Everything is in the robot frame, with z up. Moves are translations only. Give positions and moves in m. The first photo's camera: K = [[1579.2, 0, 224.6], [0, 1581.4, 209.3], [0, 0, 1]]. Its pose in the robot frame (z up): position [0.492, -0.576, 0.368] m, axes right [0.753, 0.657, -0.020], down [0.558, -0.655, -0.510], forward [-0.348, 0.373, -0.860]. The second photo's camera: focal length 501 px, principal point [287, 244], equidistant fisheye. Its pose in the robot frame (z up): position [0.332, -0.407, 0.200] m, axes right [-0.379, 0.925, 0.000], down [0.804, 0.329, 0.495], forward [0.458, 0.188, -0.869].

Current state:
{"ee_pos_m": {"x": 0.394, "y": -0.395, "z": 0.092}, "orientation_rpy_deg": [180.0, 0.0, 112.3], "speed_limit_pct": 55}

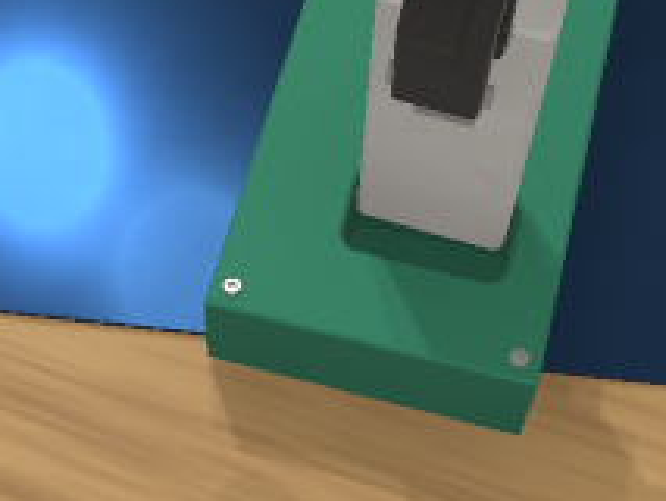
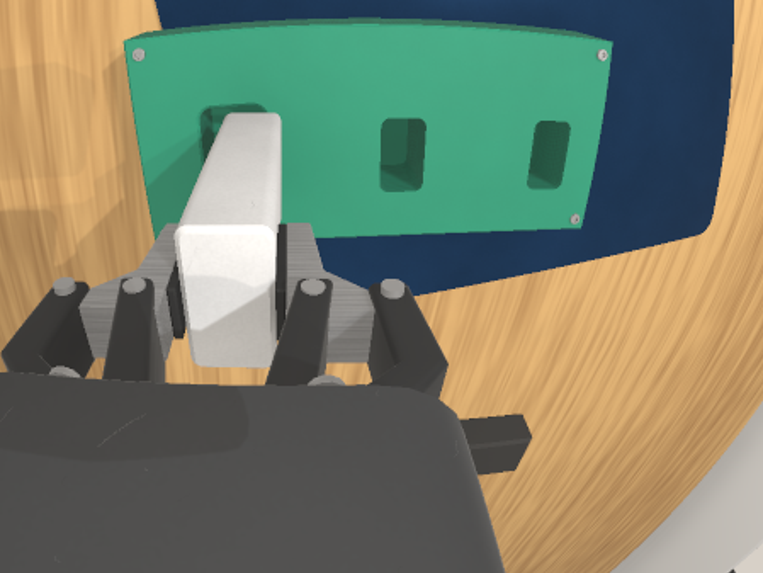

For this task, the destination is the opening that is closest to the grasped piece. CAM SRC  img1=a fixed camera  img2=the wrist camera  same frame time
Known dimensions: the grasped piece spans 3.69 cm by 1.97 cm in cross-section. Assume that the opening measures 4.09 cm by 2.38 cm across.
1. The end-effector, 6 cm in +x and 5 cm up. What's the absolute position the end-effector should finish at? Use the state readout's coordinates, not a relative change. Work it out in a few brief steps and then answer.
Now at {"x": 0.394, "y": -0.395, "z": 0.092}
Move by {"x": 0.060, "y": 0.000, "z": 0.050}
x: 0.394 + 0.060 = 0.454
y: -0.395 + 0.000 = -0.395
z: 0.092 + 0.050 = 0.142
So: {"x": 0.454, "y": -0.395, "z": 0.142}
